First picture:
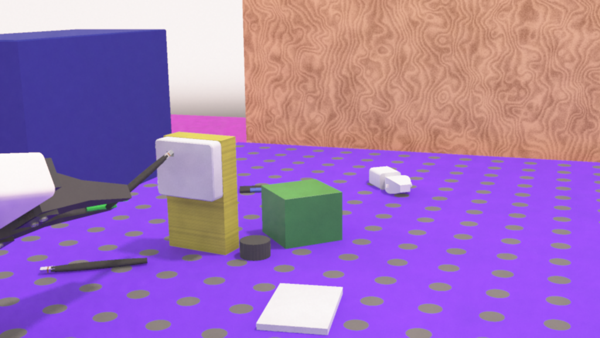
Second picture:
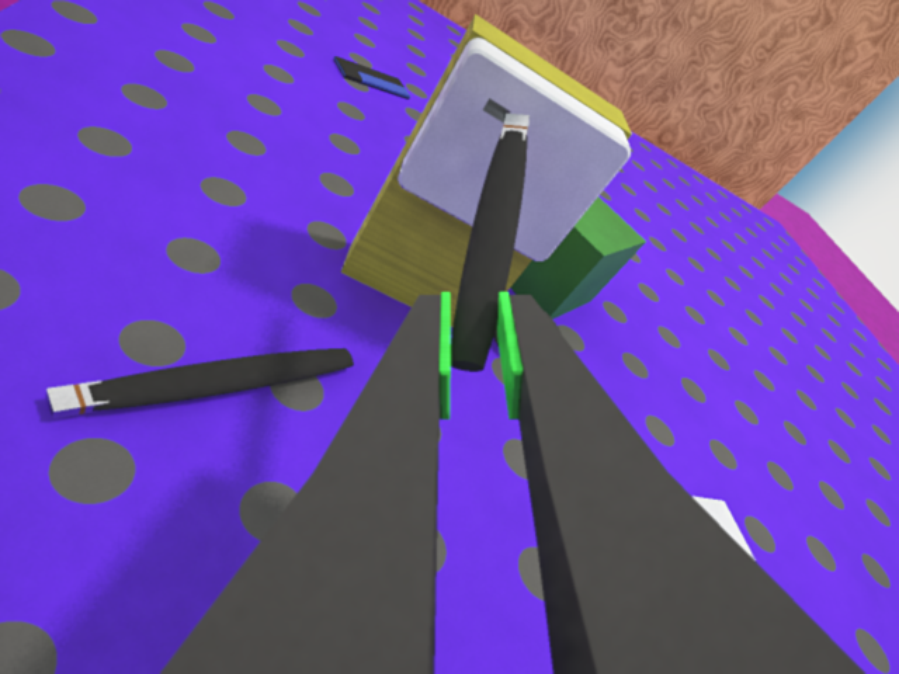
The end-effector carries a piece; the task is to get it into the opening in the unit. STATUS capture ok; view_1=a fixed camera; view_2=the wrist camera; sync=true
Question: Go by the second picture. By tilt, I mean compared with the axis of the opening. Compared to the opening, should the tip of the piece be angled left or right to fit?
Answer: Left.
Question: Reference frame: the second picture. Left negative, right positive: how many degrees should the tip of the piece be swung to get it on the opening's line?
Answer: -9°
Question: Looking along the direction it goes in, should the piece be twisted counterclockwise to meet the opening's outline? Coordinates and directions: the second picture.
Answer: No.
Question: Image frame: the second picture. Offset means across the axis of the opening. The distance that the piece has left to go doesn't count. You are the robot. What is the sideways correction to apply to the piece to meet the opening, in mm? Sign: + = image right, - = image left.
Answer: -5.6 mm
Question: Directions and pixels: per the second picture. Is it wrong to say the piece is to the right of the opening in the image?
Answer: No
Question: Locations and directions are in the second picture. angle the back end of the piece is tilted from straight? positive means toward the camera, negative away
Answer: -16°
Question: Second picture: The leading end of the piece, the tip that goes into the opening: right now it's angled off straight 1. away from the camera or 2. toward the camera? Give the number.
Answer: 2
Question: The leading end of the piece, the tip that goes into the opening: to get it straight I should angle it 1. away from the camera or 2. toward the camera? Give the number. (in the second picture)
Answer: 1
